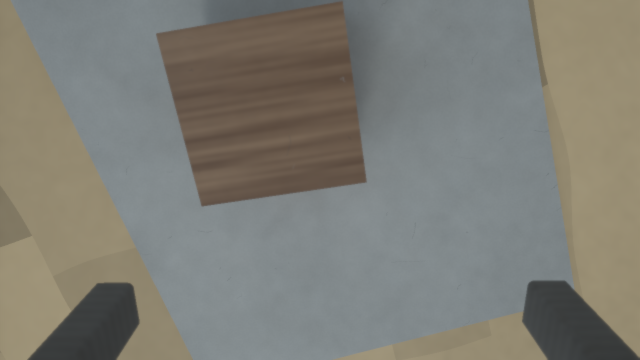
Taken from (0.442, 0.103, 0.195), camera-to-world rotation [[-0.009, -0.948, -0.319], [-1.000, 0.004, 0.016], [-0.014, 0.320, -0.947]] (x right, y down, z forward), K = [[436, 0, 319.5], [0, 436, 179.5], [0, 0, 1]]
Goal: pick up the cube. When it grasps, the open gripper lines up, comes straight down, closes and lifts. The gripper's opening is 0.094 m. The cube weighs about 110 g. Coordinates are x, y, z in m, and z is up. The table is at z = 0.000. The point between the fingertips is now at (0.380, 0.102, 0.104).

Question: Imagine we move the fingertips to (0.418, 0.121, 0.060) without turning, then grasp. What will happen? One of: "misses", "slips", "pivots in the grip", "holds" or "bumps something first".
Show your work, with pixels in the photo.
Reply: Open fingertips: (117, 118) and (419, 114)
Their height above the table: 0.060 m
Way in: clear.
Between the pads: nothing. They close 0.003 m short of it.
Answer: misses

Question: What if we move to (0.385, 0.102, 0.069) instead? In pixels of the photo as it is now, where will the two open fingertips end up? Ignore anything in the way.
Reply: (179, 225) and (479, 223)

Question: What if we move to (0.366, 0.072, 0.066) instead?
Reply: (278, 272) and (561, 271)
